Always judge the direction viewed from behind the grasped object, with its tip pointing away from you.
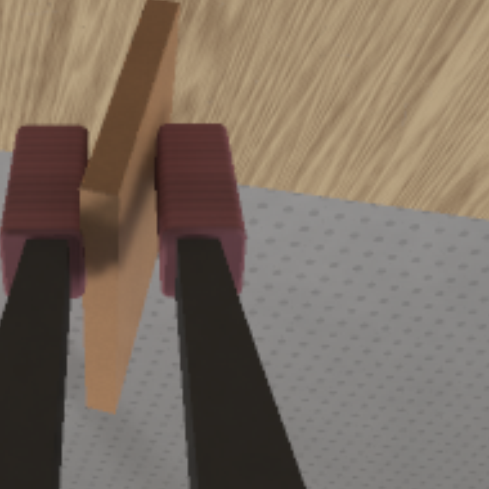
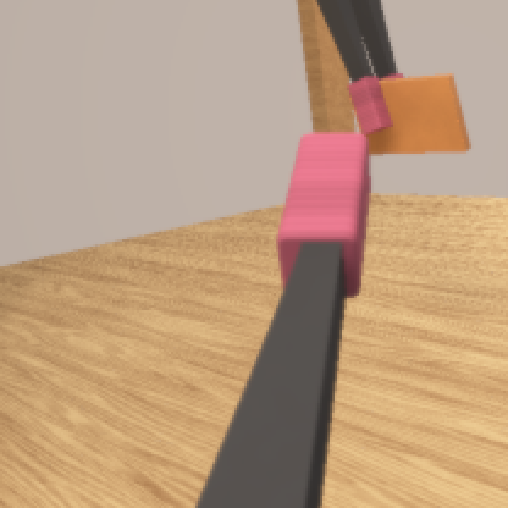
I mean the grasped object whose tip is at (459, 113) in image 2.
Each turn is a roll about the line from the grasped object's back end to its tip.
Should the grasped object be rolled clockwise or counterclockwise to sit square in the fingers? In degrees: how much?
counterclockwise, 14.3 deg
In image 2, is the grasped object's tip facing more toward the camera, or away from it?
toward
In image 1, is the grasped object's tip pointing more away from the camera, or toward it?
away
